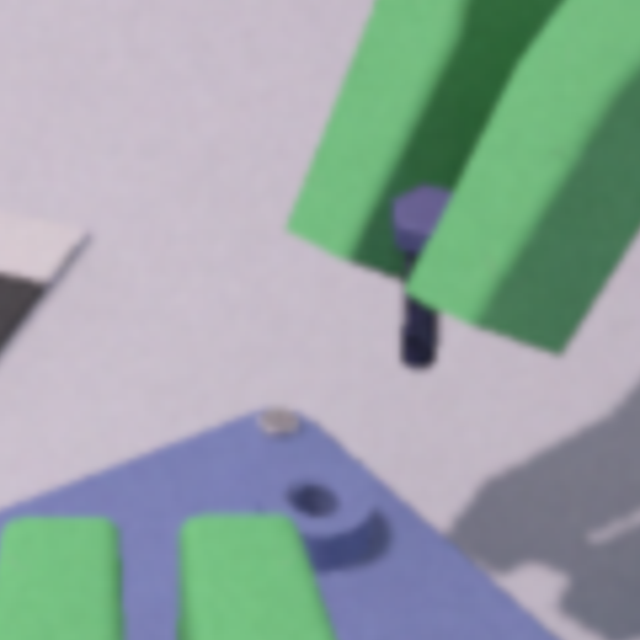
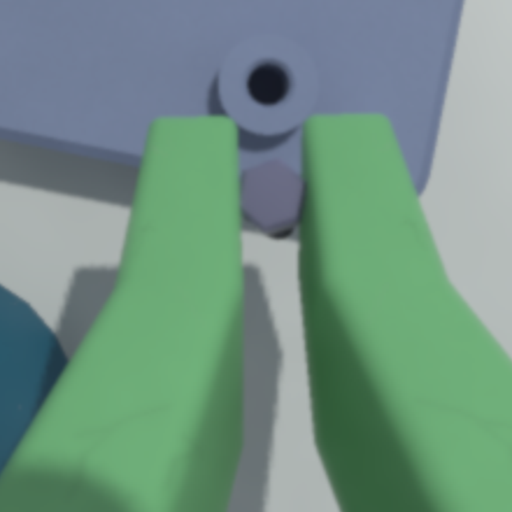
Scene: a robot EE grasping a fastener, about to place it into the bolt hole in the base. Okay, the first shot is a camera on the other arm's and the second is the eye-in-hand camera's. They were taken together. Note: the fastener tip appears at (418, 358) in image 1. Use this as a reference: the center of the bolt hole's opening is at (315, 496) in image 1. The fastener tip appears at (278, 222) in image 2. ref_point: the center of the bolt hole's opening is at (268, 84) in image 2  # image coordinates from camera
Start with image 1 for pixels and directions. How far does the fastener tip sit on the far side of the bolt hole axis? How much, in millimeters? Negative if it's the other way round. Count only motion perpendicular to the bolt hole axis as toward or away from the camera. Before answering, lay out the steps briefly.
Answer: Tip at (418, 358), bolt hole at (315, 496)
Gap along the axis ≈ 9.6 mm
Pushed straight in, it lands at (408, 430)
Its miss has a component of 76.5 px to the far side
Scale that way ≈ 5.97 px/mm
Offset = 76.5 / 5.97 = 12.8 mm
Answer: +12.8

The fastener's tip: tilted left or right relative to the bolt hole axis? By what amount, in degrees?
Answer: right, 3°

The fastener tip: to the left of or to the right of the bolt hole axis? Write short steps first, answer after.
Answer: Tip at (418, 358), bolt hole at (315, 496)
Gap along the axis ≈ 9.6 mm
Pushed straight in, it lands at (408, 430)
Its miss has a component of 83.7 px right
Scale that way ≈ 9.56 px/mm
Offset = 83.7 / 9.56 = 8.8 mm
Answer: right

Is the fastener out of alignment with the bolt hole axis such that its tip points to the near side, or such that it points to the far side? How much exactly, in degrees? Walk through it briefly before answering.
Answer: If it were straight, the fastener would be seen about 55° from end-on
It's seen about 43° from end-on
Its back end leans 55 - 43 = 12° to the near side, so its tip points to the far side
Answer: far side, 12°
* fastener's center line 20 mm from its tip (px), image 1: (427, 215)
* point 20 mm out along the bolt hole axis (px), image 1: (331, 338)
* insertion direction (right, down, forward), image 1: [0.01, 0.76, 0.65]
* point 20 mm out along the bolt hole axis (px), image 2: (276, 77)
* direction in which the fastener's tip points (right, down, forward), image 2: [0.06, 0.23, 0.97]
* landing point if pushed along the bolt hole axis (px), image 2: (274, 216)
